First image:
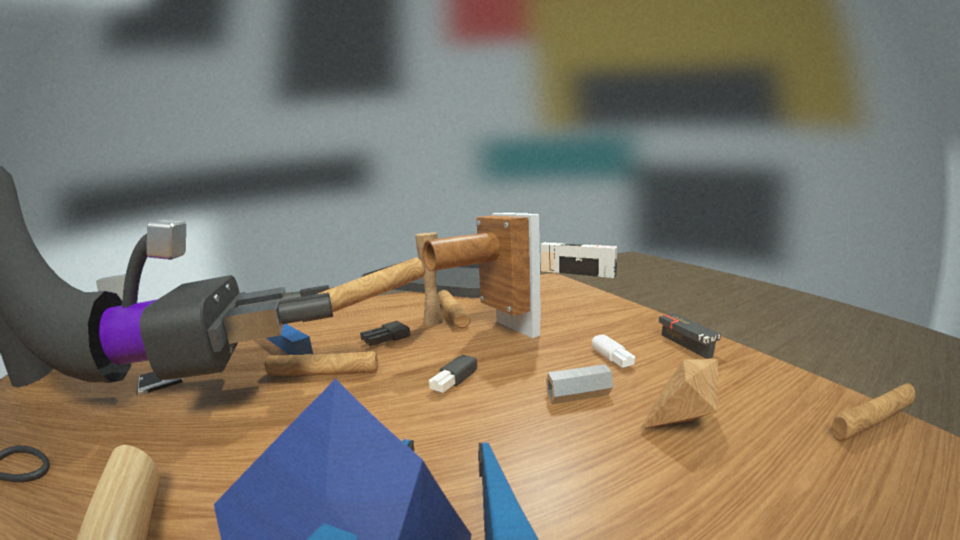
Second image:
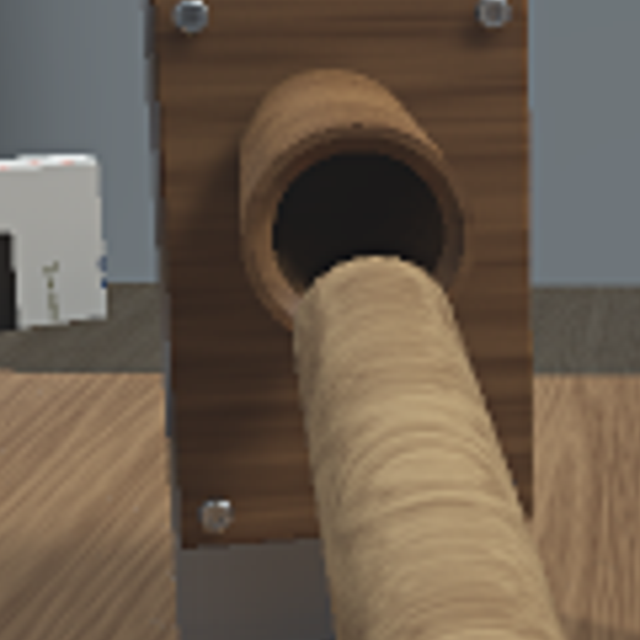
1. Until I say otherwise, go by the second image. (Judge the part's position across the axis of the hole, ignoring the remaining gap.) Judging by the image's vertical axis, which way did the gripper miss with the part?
Down

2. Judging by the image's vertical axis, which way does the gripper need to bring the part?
Up

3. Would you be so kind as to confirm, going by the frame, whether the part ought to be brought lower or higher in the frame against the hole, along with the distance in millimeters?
Higher, 8 mm

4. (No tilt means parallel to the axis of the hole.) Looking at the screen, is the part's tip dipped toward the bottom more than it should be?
No
